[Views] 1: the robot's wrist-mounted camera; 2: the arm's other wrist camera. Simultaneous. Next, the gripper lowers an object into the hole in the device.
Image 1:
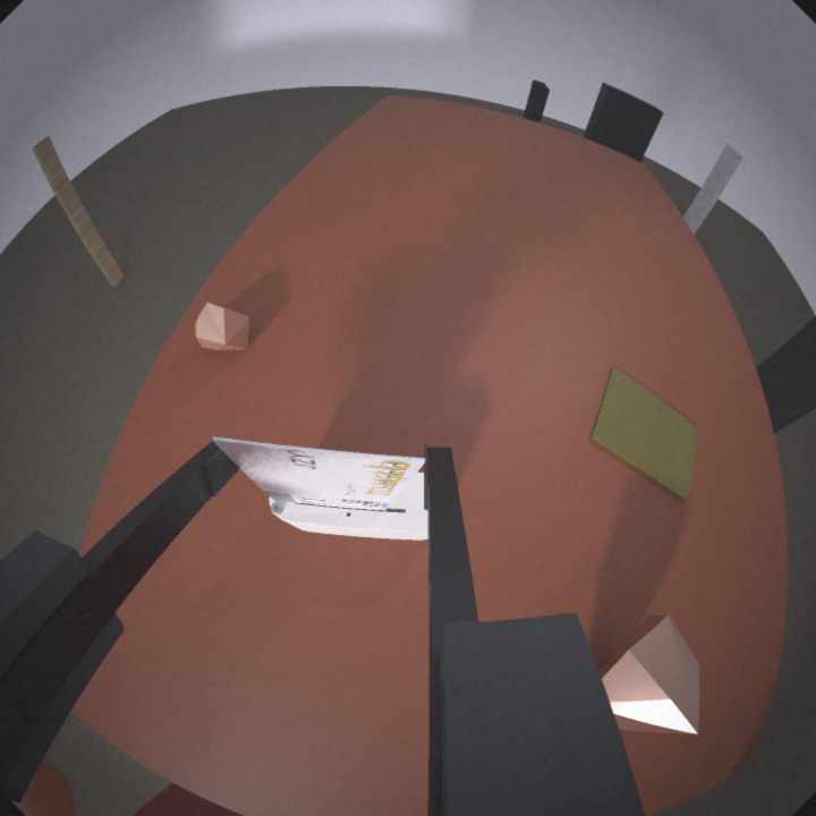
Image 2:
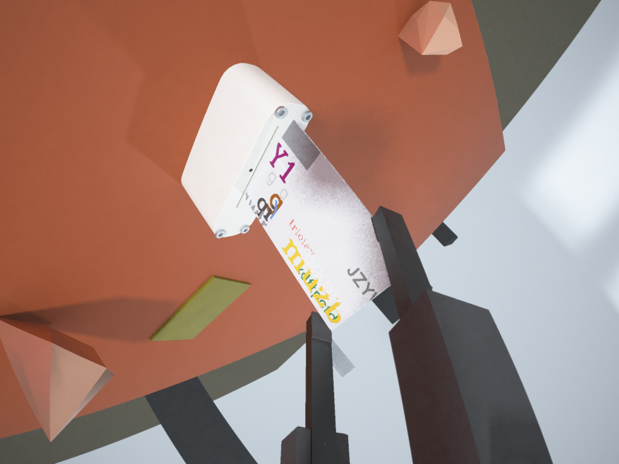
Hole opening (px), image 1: (349, 507)
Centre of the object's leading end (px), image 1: (328, 505)
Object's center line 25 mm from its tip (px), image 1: (326, 495)
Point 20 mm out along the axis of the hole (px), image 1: (344, 499)
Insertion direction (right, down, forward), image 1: [-0.07, 0.44, 0.90]
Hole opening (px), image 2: (256, 169)
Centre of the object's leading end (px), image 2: (266, 160)
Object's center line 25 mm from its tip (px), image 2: (292, 196)
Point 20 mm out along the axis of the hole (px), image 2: (277, 194)
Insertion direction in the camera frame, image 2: [-0.60, -0.70, 0.38]
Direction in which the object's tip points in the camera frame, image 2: [-0.54, -0.78, 0.33]
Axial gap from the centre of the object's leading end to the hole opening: 4.2 mm
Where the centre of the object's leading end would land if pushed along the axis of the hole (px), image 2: (262, 155)
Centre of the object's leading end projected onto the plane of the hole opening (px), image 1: (330, 506)
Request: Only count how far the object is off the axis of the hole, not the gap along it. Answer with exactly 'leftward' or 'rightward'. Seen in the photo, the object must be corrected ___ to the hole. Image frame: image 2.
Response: leftward
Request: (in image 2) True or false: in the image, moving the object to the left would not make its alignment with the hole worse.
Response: True
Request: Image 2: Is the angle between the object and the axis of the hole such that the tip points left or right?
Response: Right
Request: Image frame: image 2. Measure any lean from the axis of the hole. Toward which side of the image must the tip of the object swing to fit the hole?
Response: Left
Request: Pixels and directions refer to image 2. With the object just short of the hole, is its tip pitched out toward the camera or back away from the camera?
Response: Out toward the camera
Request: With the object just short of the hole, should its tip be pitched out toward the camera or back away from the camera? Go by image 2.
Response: Back away from the camera
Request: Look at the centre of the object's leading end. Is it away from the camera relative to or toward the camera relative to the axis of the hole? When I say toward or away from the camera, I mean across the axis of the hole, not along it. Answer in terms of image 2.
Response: Toward
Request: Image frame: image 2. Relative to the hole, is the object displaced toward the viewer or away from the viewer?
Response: Toward the viewer
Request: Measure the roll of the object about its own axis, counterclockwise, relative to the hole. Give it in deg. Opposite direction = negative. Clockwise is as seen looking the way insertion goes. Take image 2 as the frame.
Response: 1
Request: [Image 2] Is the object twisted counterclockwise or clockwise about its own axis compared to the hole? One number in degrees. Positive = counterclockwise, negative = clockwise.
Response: 1
